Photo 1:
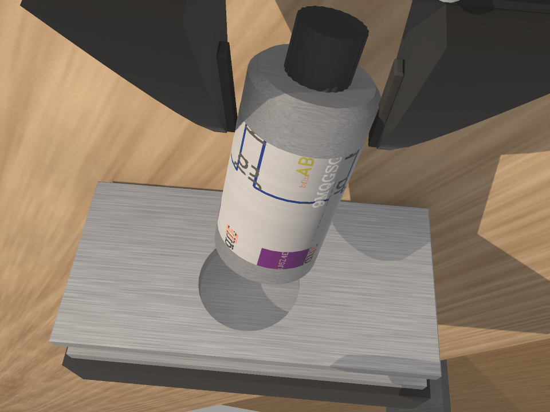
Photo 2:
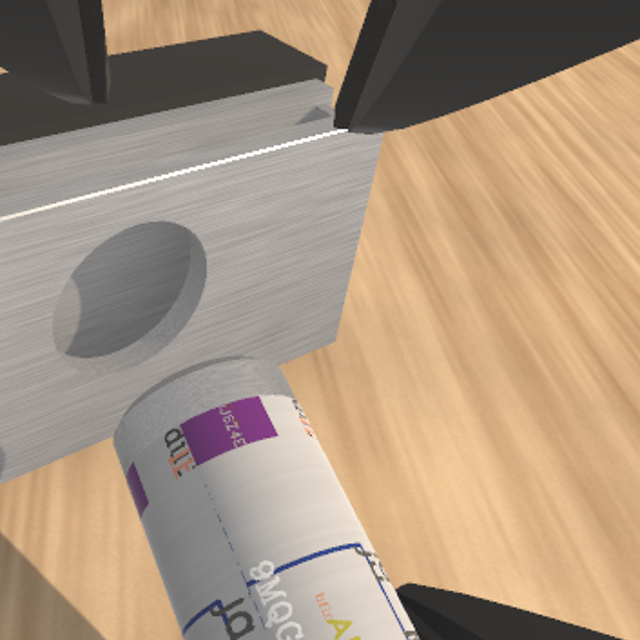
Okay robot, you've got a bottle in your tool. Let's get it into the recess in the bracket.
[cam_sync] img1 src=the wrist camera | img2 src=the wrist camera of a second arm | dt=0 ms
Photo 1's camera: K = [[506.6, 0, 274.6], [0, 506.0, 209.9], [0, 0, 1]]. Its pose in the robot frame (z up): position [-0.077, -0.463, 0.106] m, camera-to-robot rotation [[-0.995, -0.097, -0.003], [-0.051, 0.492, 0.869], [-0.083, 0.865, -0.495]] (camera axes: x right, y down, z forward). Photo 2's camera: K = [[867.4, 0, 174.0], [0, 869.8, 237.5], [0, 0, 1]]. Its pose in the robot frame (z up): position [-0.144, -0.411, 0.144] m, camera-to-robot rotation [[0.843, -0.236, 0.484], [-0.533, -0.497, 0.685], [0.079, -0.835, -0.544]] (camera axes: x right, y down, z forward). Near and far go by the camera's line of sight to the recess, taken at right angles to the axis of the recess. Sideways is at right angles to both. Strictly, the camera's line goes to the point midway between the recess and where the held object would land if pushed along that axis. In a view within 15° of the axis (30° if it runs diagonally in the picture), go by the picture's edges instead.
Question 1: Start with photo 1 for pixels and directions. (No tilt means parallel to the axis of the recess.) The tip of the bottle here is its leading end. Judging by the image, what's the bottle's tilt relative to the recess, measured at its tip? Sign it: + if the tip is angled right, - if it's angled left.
-12°
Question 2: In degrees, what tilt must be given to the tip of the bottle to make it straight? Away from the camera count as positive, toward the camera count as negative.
+16°
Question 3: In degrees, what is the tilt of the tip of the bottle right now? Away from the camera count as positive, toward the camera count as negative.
-16°
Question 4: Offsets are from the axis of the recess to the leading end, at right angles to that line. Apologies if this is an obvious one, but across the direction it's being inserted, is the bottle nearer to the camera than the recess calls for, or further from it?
nearer
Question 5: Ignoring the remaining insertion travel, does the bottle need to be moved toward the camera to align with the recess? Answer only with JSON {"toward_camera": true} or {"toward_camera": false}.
{"toward_camera": false}
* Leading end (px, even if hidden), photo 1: (265, 247)
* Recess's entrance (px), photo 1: (249, 281)
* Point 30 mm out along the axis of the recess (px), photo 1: (246, 244)
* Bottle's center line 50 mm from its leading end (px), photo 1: (307, 108)
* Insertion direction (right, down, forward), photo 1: [-0.02, 0.50, 0.87]
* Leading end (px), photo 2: (195, 401)
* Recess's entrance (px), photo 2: (133, 300)
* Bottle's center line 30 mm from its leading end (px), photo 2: (268, 569)
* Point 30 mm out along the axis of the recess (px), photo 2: (224, 393)
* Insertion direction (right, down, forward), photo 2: [-0.56, -0.49, 0.67]
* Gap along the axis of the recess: 29.2 mm
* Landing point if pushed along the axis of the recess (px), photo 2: (109, 309)
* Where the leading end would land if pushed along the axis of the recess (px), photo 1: (264, 282)
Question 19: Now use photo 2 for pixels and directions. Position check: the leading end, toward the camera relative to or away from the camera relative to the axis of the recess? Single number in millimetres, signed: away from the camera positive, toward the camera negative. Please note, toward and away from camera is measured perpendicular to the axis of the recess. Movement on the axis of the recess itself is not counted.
-3.3
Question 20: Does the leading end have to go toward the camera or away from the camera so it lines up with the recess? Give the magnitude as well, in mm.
Away, 3.3 mm
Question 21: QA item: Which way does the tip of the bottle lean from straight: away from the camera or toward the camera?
The tip leans 9° toward the camera.
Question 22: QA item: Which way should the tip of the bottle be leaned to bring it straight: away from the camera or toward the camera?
The tip should be leaned 9° away from the camera.
